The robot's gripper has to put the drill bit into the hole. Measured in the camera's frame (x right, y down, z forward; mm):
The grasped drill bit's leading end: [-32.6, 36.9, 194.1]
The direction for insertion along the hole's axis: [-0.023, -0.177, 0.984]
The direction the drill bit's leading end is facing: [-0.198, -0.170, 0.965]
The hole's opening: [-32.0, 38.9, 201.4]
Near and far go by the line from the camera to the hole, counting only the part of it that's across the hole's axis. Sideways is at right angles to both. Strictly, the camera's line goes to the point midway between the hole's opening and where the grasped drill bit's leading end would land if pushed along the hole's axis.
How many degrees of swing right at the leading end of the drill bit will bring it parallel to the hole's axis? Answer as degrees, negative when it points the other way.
9
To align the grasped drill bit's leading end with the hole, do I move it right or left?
right
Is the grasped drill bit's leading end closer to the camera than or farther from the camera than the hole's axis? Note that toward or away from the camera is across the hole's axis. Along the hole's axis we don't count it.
closer
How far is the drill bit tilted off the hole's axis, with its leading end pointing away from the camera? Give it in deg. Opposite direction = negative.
4
